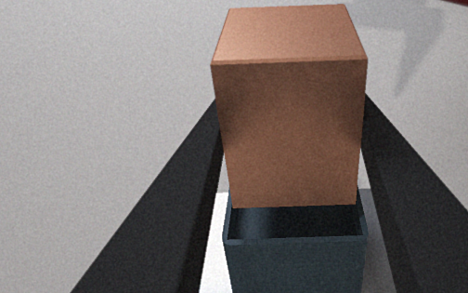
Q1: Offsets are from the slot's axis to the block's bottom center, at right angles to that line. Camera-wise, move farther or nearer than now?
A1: Nearer
